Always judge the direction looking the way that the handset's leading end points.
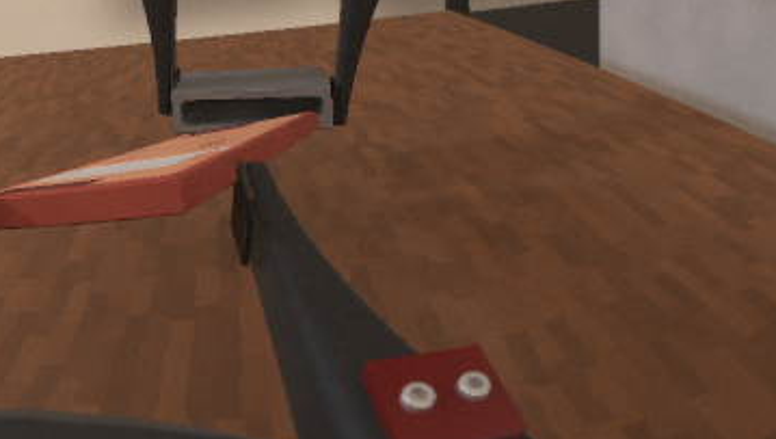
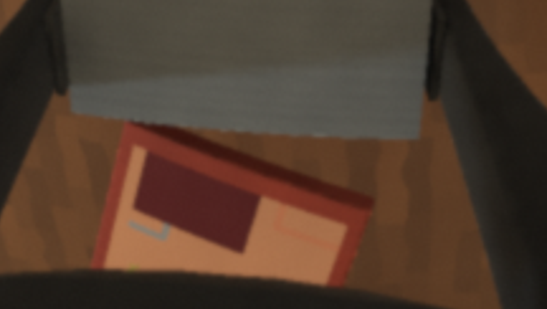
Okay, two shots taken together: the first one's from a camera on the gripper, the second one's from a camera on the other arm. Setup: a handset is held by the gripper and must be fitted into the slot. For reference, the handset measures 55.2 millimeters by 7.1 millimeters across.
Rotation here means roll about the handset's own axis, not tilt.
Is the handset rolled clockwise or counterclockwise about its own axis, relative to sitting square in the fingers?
counterclockwise
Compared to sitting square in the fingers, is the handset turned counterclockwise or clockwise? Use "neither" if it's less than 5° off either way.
counterclockwise
